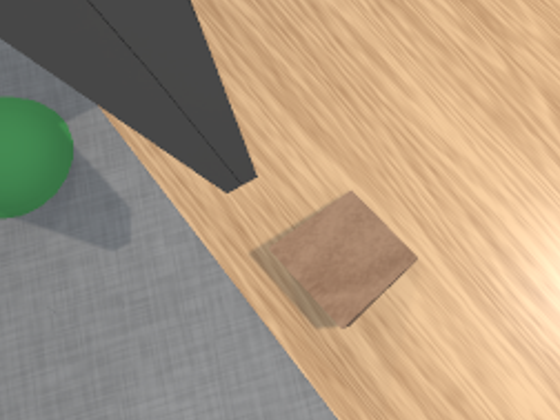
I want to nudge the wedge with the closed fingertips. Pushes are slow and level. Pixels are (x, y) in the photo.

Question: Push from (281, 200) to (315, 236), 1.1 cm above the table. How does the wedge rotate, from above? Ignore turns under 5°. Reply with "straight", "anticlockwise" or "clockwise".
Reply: straight
